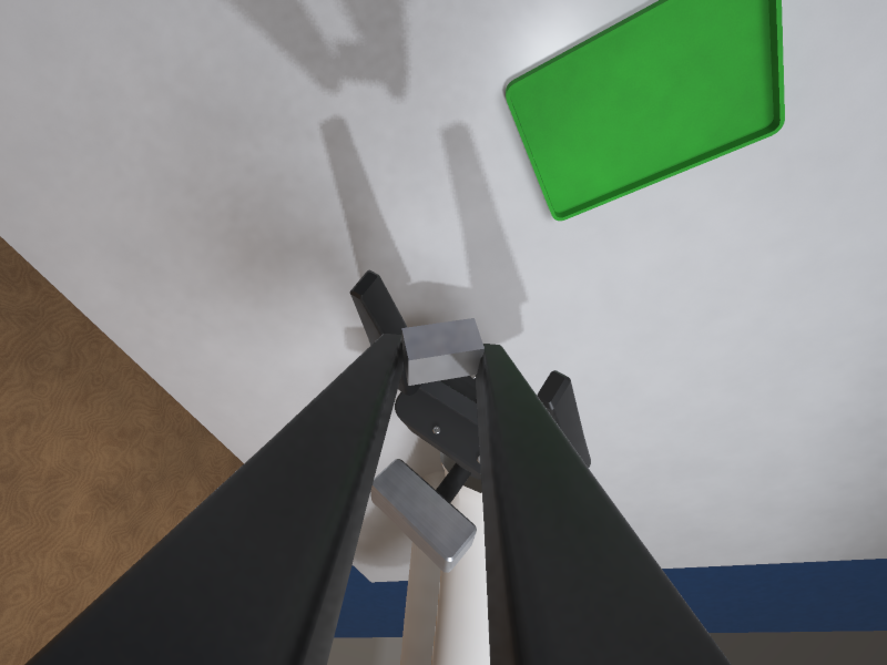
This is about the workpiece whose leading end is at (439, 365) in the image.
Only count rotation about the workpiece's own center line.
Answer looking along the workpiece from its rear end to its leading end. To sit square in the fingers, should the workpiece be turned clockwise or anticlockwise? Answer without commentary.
Clockwise
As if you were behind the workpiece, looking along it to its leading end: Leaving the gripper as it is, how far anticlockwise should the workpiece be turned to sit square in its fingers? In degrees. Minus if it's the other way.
-18
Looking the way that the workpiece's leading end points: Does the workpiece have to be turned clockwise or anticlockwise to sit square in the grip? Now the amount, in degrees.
18° clockwise
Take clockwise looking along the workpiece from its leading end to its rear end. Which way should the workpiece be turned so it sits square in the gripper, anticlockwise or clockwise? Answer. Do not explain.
Anticlockwise
